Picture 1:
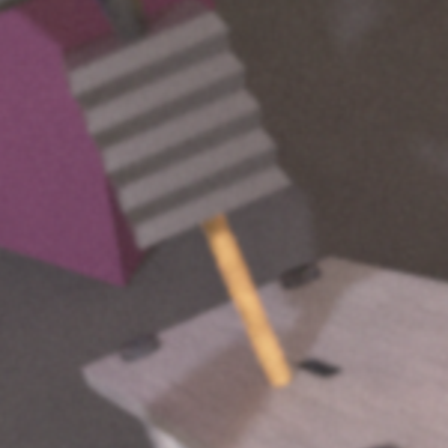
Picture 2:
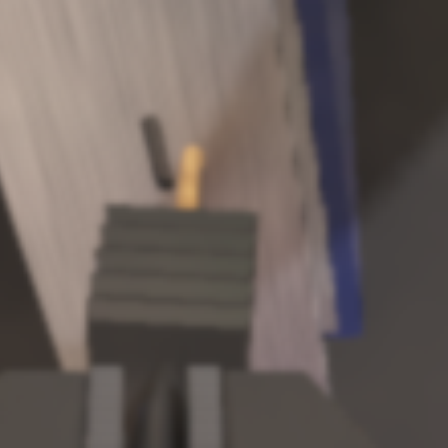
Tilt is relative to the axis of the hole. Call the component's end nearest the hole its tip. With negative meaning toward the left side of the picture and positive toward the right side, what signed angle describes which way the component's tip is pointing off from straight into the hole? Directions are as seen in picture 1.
+1.6°

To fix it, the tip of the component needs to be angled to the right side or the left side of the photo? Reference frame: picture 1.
It needs to be angled to the left side.

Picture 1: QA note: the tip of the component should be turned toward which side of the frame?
Left

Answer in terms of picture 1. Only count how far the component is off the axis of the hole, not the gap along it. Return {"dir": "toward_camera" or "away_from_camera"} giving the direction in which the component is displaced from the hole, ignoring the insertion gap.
{"dir": "away_from_camera"}

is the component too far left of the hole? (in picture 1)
yes

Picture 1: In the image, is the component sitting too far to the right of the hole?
No

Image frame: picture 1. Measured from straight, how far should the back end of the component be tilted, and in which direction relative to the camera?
3.8°, away from the camera

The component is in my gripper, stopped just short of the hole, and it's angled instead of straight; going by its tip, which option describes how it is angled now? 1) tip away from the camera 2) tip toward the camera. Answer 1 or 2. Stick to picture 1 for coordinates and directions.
1
